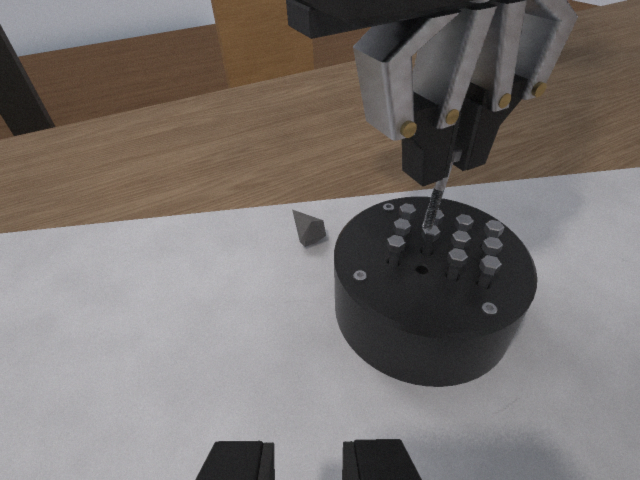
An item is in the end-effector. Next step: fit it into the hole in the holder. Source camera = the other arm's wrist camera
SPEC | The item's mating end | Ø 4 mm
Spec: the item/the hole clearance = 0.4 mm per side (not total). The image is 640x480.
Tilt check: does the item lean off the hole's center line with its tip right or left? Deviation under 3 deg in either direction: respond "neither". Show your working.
Tip at [426, 227]
10 mm back along its center line: [434, 204]
If it were straight, that would be at [430, 207]
The difference has a component of 2.7 px right
At about 2.81 px/mm, that's 2.7 / 2.81 = 1.0 mm
Its back end leans asin(1.0 / 10) = 6° that way, so its tip points left
=> left

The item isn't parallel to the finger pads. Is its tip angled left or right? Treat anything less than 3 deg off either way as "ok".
left

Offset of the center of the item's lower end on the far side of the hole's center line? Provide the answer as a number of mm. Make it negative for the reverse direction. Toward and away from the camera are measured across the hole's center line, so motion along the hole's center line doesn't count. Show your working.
Tip at [426, 227], hole at [422, 268]
Gap along the axis ≈ 18.4 mm
Pushed straight in, it lands at [420, 261]
Its miss has a component of 7.0 px farther from the camera
Scale that way ≈ 1.73 px/mm
Offset = 7.0 / 1.73 = 4.0 mm
=> 4.0

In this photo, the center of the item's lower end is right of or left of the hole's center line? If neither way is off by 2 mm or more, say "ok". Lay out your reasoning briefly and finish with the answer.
Tip at [426, 227], hole at [422, 268]
Gap along the axis ≈ 18.4 mm
Pushed straight in, it lands at [420, 261]
Its miss has a component of 3.2 px left
Scale that way ≈ 2.52 px/mm
Offset = 3.2 / 2.52 = 1.3 mm
=> ok

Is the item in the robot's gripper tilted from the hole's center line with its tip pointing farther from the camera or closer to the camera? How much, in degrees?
13 deg closer

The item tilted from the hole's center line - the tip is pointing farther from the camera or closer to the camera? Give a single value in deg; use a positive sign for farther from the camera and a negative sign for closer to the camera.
-13

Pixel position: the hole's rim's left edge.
[416, 267]

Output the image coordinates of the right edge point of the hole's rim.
[428, 270]

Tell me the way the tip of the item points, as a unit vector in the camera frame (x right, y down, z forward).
[-0.12, 0.84, 0.53]

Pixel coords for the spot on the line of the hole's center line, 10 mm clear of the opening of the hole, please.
[425, 251]

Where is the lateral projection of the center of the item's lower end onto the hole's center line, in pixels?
[428, 235]
